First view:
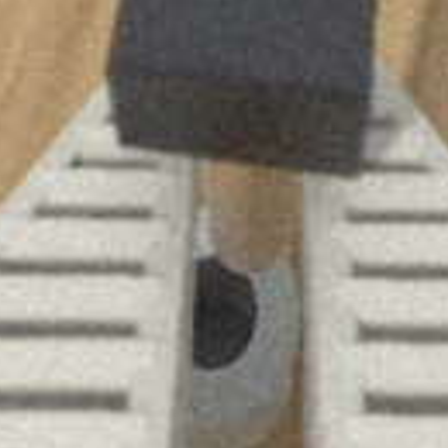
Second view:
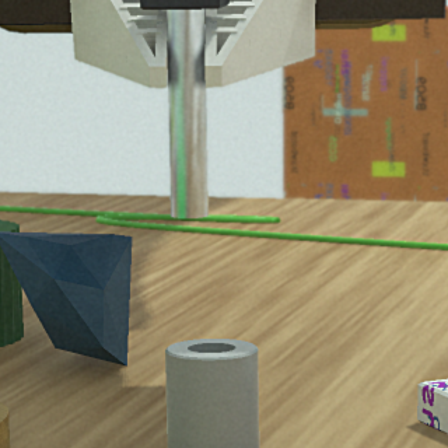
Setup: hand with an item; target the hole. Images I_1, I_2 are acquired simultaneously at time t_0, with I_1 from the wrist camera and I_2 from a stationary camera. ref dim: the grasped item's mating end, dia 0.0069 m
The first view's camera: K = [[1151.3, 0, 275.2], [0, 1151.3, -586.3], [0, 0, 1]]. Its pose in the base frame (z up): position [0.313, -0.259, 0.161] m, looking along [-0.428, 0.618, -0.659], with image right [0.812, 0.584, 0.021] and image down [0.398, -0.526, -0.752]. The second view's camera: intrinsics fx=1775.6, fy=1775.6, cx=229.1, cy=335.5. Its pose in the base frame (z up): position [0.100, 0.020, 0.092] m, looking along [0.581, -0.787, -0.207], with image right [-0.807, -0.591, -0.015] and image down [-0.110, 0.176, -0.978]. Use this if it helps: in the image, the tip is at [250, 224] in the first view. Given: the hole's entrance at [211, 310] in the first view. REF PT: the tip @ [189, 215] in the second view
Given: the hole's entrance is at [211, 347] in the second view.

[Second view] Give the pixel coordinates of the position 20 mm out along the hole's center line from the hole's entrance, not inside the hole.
[209, 241]
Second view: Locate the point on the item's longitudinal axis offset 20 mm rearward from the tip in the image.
[187, 105]
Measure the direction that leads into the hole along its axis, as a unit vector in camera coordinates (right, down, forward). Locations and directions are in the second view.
[0.02, 0.98, 0.21]
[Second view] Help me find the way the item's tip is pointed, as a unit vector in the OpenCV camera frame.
[0.01, 0.97, 0.23]
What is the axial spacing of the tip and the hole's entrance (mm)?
25.1
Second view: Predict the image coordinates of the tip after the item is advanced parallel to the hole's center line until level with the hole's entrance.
[192, 349]
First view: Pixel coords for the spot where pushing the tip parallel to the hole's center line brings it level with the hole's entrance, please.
[248, 298]
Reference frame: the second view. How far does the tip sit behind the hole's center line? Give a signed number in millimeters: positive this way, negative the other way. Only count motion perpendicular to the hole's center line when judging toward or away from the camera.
-0.9
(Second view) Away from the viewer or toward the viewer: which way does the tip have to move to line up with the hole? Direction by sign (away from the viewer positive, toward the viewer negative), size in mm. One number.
0.9
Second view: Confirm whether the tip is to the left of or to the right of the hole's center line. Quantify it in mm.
3.6 mm left
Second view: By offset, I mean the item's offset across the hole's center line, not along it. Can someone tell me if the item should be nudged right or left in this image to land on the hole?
It should be nudged right.
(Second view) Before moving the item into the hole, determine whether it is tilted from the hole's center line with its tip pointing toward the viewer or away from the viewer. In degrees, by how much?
1° away
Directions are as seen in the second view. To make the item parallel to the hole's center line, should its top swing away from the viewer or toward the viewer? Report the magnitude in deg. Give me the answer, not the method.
1° away
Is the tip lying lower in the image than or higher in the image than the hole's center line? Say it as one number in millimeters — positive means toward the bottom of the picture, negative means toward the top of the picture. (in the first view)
-1.0
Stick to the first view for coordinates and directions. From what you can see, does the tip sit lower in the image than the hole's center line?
no
